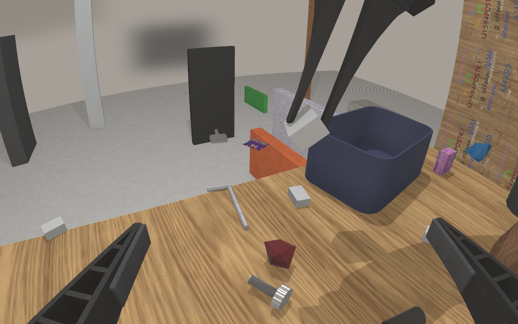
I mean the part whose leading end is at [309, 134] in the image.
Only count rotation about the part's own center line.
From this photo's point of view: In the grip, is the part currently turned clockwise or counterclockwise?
clockwise
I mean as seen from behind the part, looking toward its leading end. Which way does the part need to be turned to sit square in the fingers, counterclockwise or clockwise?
clockwise
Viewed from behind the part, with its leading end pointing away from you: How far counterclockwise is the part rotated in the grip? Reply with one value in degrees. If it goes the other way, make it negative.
27
